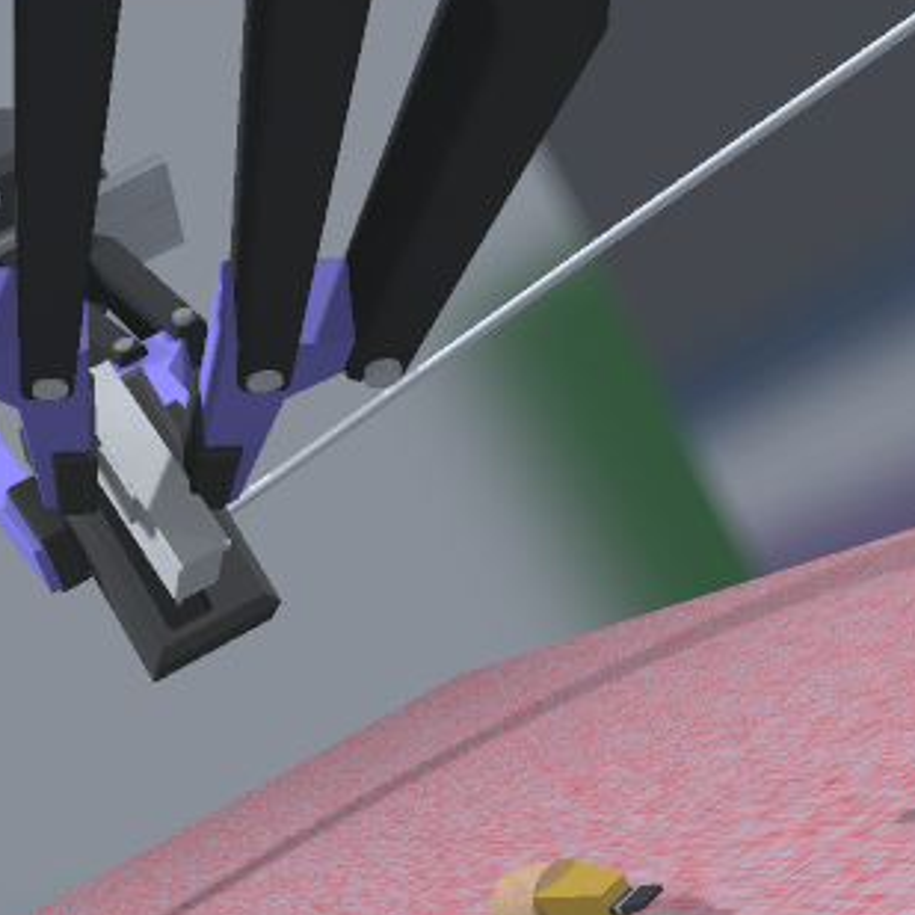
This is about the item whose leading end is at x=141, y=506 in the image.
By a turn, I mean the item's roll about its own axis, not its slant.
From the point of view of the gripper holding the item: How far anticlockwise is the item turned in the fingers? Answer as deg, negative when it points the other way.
+26
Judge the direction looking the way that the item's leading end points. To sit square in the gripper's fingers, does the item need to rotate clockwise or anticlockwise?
clockwise
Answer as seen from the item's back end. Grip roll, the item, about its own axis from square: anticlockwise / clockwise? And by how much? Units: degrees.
26 deg anticlockwise
